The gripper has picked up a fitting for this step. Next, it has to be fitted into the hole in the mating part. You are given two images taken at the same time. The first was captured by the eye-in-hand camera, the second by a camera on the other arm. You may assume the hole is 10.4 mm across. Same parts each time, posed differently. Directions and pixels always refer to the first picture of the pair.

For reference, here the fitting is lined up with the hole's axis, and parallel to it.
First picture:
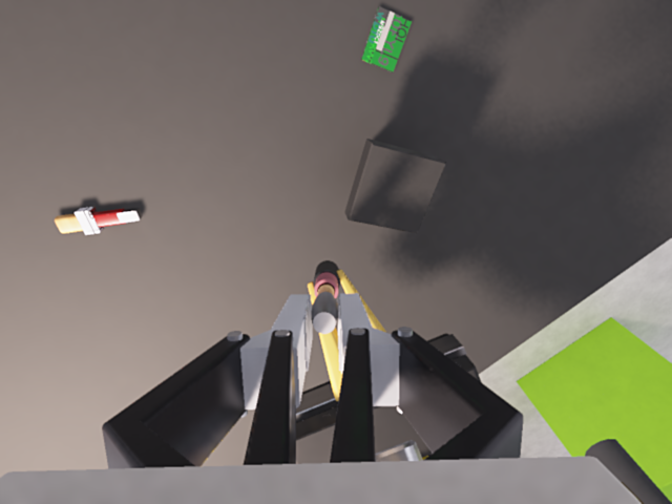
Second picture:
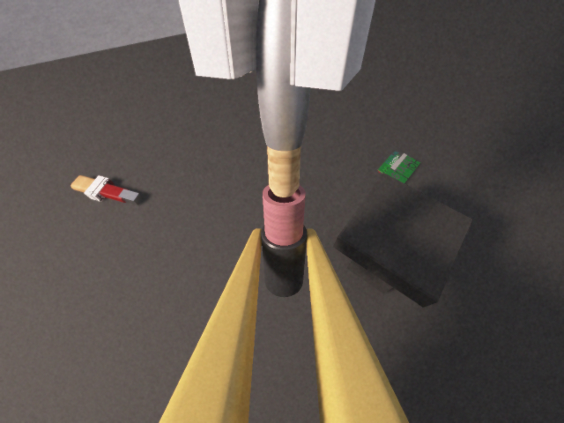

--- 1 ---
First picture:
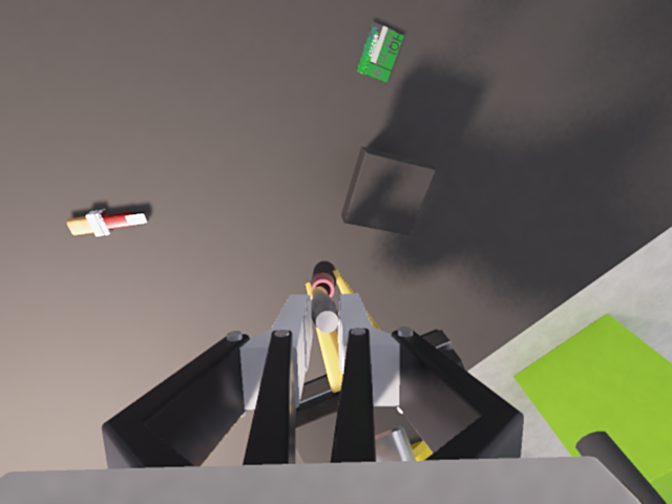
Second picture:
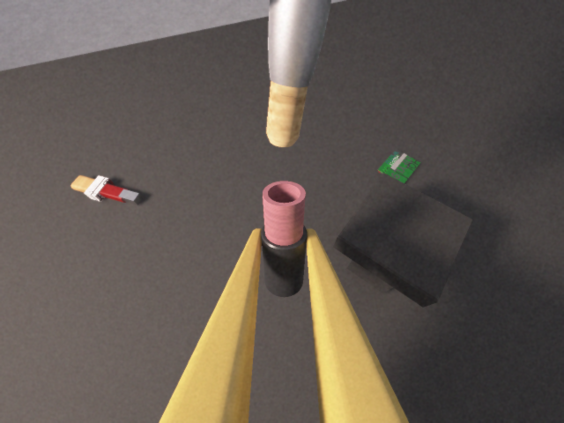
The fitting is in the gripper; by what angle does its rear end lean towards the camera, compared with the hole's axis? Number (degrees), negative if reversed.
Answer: 3
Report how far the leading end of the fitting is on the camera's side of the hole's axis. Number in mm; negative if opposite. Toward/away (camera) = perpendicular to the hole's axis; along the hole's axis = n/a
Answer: 2.7
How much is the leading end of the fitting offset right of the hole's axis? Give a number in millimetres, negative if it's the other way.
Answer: -2.4
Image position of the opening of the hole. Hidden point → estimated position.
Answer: (322, 290)
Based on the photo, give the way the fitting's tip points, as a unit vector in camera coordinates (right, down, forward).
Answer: [-0.13, -0.14, 0.98]

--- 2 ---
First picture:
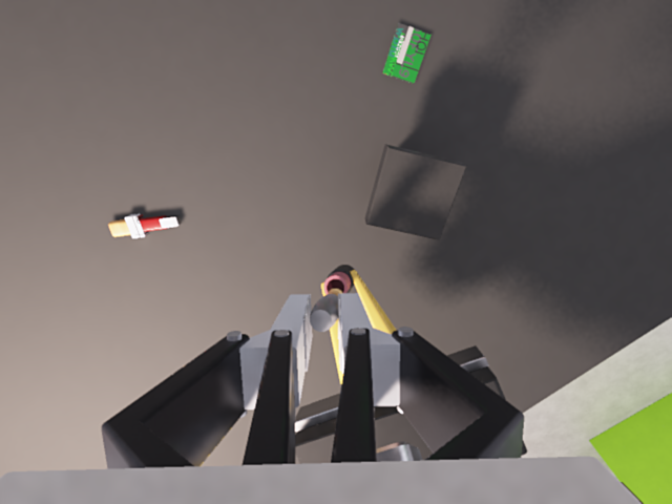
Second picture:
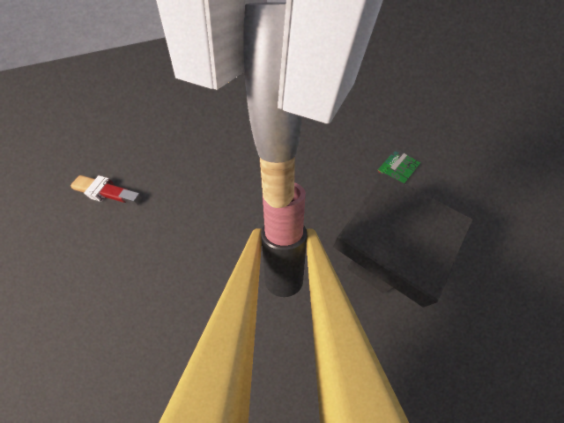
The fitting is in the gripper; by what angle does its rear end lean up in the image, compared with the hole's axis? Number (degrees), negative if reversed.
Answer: -2
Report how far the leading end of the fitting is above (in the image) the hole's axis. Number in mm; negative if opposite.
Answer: -4.6
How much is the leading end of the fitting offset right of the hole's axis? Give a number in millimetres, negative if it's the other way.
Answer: 0.3
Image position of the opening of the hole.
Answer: (335, 287)
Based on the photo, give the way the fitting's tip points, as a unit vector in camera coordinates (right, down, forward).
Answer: [0.14, -0.11, 0.98]

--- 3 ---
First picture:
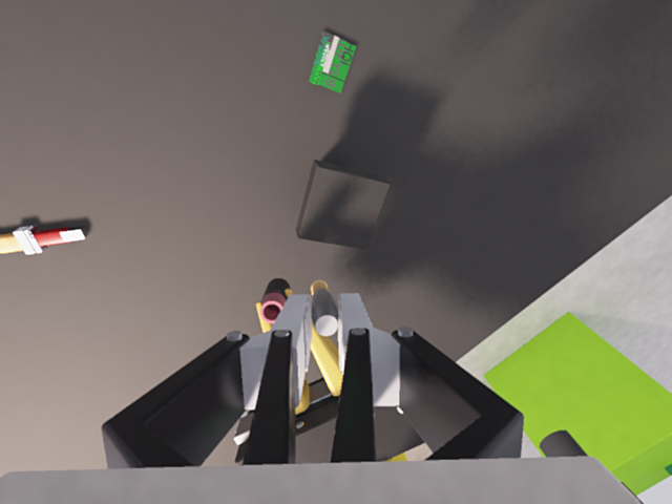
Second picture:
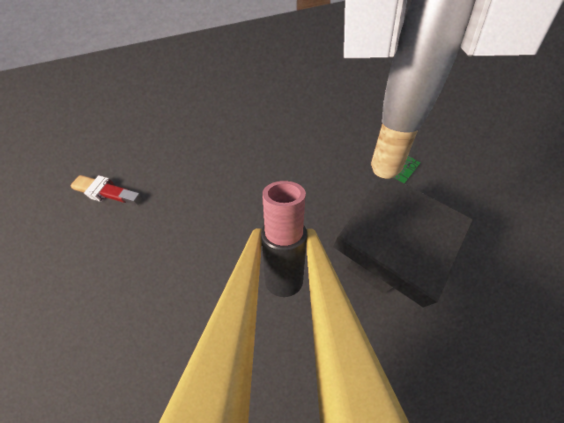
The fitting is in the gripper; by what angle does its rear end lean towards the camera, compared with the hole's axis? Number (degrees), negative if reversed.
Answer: -5
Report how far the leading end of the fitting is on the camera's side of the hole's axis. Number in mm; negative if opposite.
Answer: 20.0
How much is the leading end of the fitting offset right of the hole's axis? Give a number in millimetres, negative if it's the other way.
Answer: 25.4
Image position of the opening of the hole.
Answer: (271, 312)
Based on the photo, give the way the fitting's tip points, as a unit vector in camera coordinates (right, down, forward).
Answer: [-0.11, -0.27, 0.96]
